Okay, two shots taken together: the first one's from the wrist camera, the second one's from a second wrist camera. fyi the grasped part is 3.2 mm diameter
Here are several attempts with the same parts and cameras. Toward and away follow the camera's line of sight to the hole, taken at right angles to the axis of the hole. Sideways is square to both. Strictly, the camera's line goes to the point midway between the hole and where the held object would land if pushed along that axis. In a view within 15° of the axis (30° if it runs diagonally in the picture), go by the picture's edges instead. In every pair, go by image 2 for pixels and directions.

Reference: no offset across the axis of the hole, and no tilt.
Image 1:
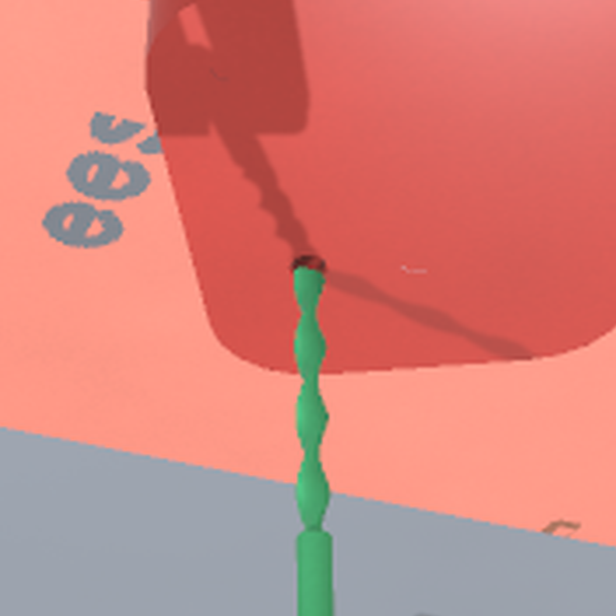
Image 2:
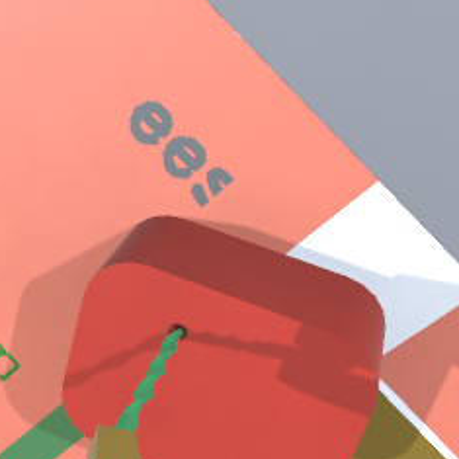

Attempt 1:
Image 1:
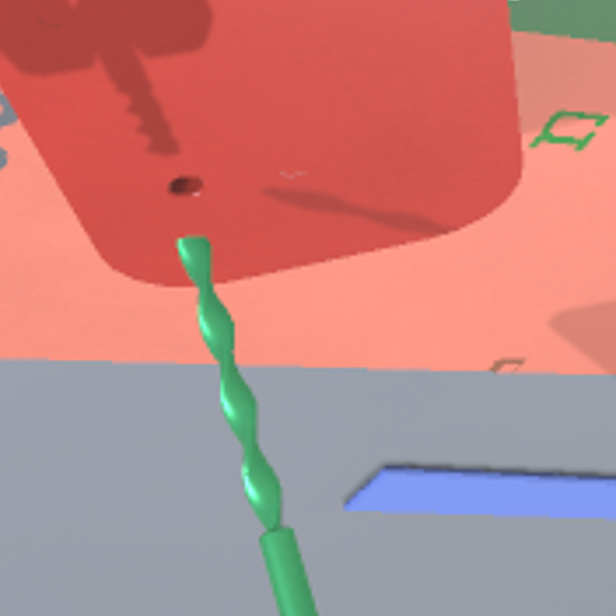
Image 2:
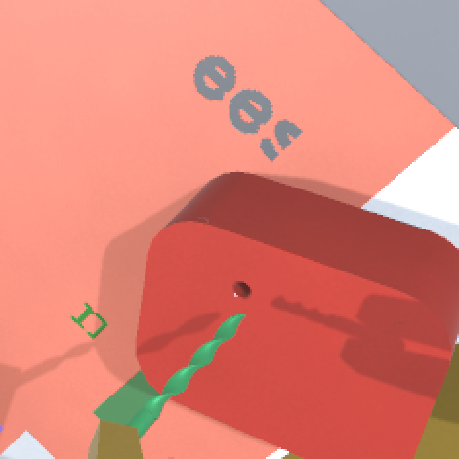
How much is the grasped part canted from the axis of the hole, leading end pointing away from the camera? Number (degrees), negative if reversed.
-9
